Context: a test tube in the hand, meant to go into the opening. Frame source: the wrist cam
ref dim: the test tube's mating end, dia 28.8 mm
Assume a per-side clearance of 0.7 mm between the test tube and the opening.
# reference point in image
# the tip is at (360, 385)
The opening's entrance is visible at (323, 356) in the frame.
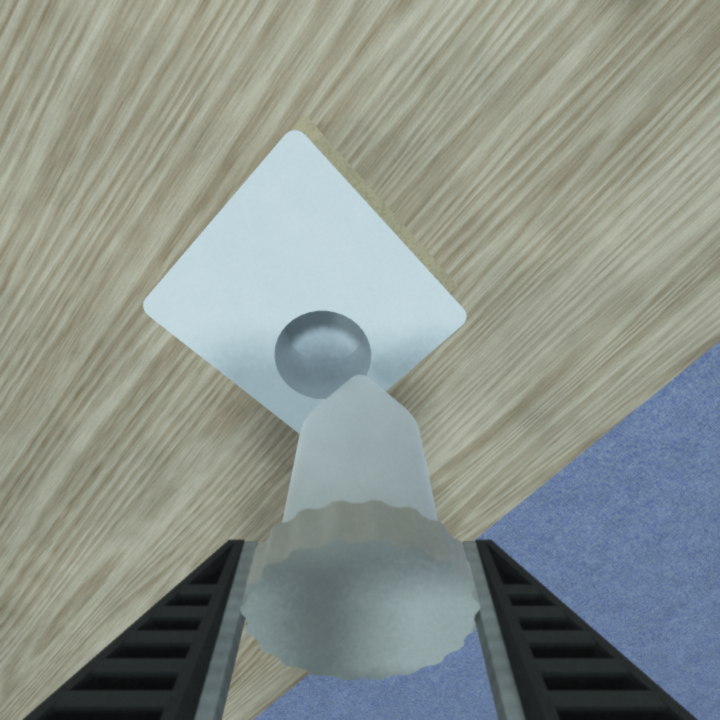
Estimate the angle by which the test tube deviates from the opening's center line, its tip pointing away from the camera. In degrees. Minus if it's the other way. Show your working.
Tip at (360, 385)
50 mm back along its center line: (360, 527)
If it were straight, that would be at (373, 511)
The difference has a component of 16.3 px further from the camera
At about 4.12 px/mm, that's 16.3 / 4.12 = 4.0 mm
Its back end leans asin(4.0 / 50) = 5° that way, so its tip points nearer to the camera
Answer: -5
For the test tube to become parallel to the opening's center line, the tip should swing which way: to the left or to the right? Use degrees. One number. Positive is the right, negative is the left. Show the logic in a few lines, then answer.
Tip at (360, 385)
50 mm back along its center line: (360, 527)
If it were straight, that would be at (373, 511)
The difference has a component of 13.4 px to the left
At about 5.41 px/mm, that's 13.4 / 5.41 = 2.5 mm
Its back end leans asin(2.5 / 50) = 3° that way, so its tip points to the right
Answer: -3
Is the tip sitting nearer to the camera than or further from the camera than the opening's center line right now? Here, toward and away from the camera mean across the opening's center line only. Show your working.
Tip at (360, 385), opening at (323, 356)
Gap along the axis ≈ 12.2 mm
Pushed straight in, it lands at (358, 367)
Its miss has a component of 11.5 px further from the camera
Scale that way ≈ 2.9 px/mm
Offset = 11.5 / 2.9 = 4.0 mm
Answer: further
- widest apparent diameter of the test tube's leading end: 25 px
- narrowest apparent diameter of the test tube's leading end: 21 px
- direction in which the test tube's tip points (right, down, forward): [0.00, -0.48, 0.88]
